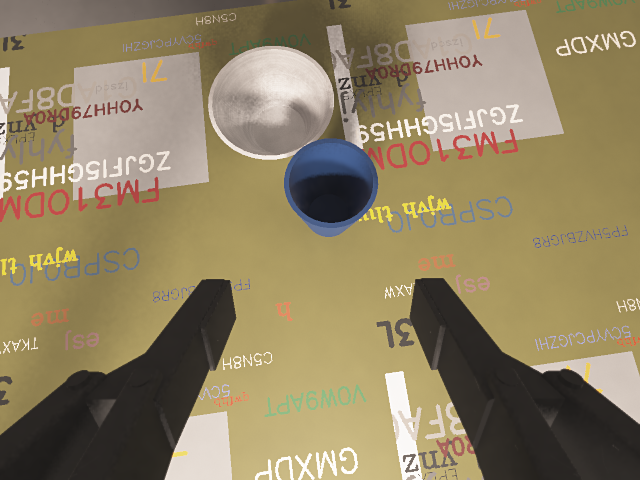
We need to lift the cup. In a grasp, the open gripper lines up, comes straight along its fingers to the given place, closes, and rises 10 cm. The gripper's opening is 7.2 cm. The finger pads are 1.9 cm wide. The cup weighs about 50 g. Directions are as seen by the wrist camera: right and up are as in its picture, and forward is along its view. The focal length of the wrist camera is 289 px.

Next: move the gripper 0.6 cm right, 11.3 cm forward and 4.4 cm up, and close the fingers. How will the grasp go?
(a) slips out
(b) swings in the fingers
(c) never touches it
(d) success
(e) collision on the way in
d

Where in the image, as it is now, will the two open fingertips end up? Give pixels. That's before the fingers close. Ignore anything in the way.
(283, 215) and (374, 214)

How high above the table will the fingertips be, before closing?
5.4 cm

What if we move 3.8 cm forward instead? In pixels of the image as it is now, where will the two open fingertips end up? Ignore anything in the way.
(255, 284) and (389, 283)

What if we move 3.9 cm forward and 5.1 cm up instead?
(255, 189) and (388, 188)
